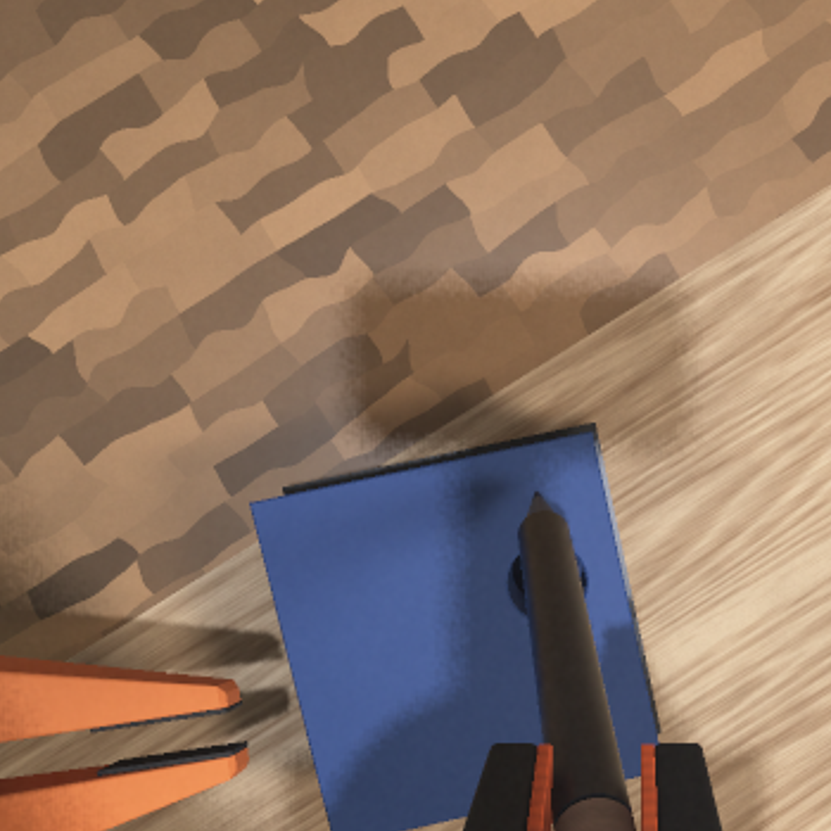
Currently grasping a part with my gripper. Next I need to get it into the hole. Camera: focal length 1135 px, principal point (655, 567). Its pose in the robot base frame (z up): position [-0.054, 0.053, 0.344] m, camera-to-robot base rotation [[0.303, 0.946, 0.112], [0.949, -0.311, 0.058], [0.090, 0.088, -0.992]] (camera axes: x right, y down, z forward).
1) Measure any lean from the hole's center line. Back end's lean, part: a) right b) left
a
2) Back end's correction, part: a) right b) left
b
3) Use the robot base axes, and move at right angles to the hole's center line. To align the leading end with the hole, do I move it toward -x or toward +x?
+x
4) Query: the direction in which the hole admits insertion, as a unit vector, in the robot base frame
[0.00, 0.00, -1.00]
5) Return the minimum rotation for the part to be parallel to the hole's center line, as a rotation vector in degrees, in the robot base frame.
[-2, -22, 0]
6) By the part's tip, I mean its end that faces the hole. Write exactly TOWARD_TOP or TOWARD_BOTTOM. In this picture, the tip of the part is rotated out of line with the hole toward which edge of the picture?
TOWARD_TOP
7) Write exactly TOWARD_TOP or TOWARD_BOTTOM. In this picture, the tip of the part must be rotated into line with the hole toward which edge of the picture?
TOWARD_BOTTOM
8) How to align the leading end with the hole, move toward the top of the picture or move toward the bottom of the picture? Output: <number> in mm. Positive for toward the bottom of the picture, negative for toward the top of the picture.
21.1
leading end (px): (536, 493)
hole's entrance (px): (546, 582)
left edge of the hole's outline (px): (507, 582)
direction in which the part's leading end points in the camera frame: [-0.16, -0.44, 0.88]
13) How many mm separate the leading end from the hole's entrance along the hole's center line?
Can't tell exactly from nearly end-on: probably 0 to 26 mm. A side view would help.
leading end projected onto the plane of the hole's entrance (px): (537, 492)
